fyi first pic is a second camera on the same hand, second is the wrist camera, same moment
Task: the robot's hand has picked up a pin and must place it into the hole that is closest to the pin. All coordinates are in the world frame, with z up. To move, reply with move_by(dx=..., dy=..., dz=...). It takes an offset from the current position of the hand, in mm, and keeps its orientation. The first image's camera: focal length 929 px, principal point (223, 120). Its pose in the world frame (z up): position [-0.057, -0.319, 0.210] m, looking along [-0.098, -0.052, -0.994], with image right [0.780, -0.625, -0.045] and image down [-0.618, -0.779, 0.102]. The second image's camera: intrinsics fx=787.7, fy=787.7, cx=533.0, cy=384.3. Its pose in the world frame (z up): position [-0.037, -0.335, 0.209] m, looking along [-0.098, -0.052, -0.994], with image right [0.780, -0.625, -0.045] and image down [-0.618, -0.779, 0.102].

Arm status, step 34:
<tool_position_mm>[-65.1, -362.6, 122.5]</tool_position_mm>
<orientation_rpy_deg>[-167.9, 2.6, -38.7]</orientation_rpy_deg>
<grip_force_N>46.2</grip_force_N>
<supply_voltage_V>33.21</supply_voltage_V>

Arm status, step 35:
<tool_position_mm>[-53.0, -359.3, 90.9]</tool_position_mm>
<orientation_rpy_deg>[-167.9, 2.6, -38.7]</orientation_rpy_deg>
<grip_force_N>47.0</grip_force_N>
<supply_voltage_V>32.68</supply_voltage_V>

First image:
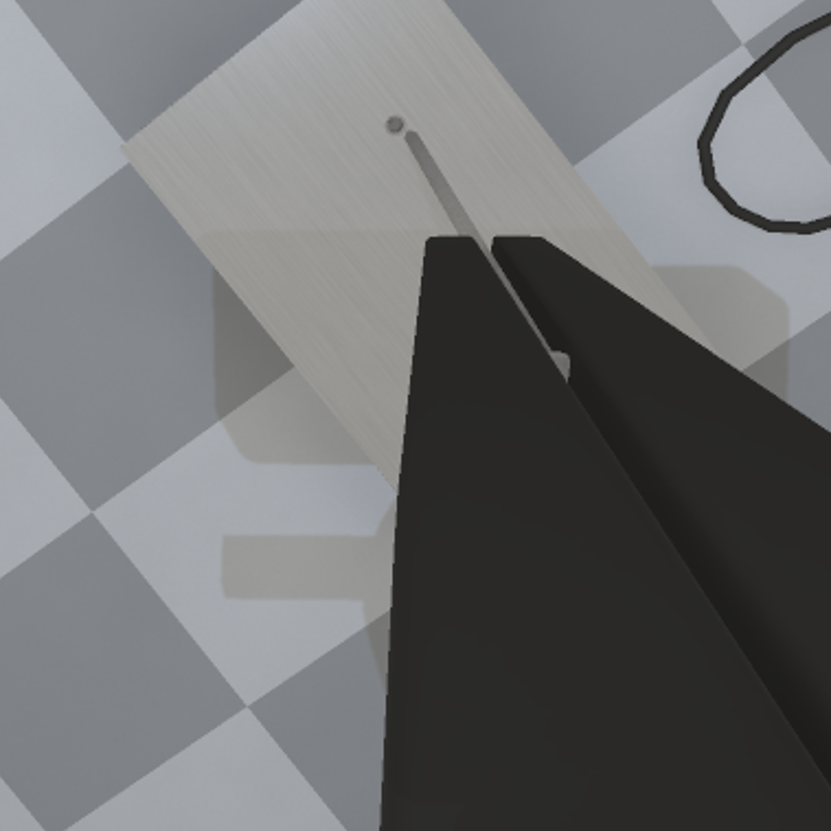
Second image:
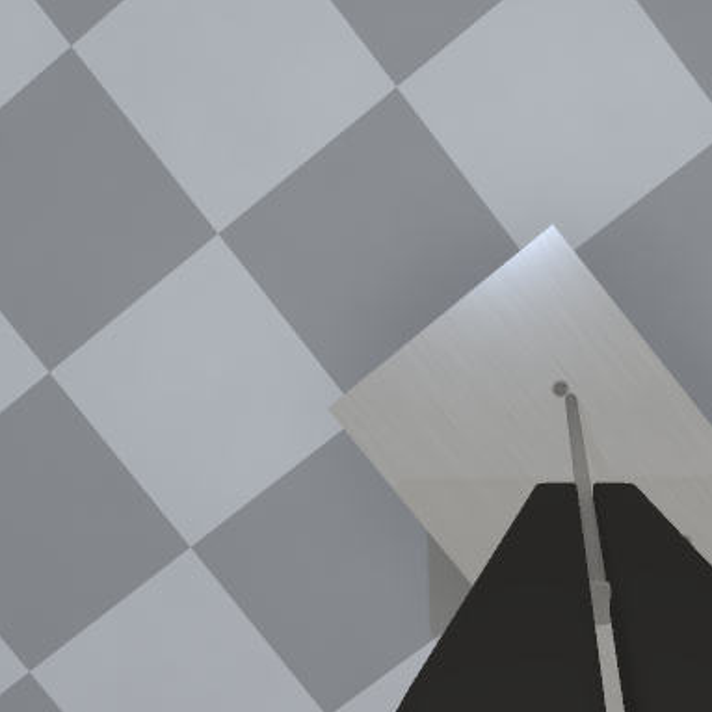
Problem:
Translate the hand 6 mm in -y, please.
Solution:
move_by(dx=0.0, dy=-6.0, dz=0.0)
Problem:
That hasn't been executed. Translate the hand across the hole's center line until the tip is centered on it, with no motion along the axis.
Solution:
move_by(dx=-1.1, dy=2.0, dz=0.0)
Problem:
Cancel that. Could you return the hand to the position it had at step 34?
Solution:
move_by(dx=-12.1, dy=-3.3, dz=31.6)
